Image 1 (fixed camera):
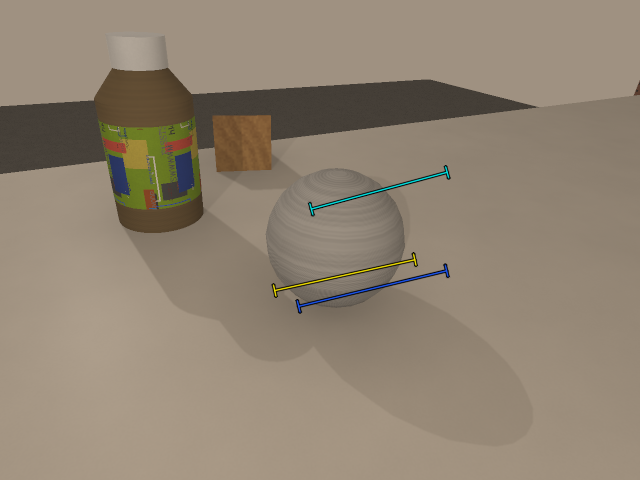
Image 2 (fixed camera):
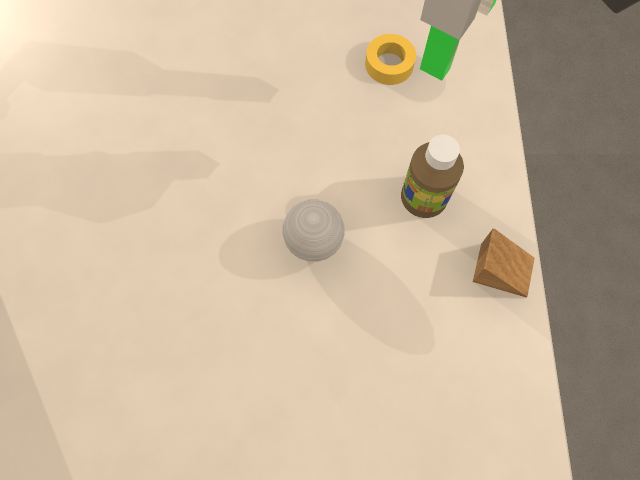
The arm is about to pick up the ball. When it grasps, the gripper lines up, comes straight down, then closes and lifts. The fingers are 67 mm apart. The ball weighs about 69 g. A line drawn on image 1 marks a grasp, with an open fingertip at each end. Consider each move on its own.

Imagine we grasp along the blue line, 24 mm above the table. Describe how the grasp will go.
A finger catches its edge, and pushes it aside.

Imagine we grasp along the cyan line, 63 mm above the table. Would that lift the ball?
No.
